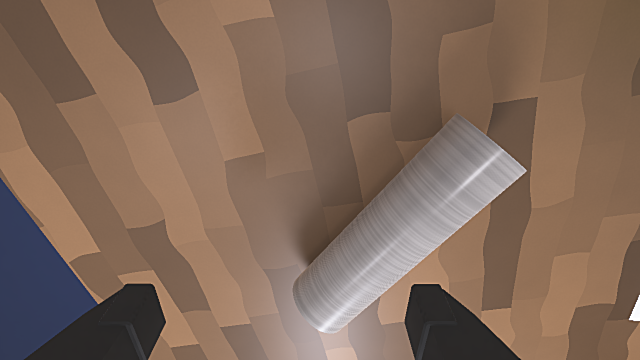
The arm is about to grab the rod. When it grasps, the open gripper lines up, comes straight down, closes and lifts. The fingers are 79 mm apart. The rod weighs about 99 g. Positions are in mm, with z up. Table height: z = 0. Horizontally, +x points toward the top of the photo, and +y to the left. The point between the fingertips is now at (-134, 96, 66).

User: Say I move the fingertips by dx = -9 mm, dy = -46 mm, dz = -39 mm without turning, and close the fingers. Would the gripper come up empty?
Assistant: Yes

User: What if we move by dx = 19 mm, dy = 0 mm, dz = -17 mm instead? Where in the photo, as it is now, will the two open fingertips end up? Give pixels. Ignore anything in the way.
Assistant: (169, 223) and (402, 224)

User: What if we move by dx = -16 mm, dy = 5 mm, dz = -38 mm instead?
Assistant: (195, 260) and (371, 260)

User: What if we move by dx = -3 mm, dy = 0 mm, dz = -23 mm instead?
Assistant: (188, 261) and (391, 261)

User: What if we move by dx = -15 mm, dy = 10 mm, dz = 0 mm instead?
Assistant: (143, 333) and (372, 333)
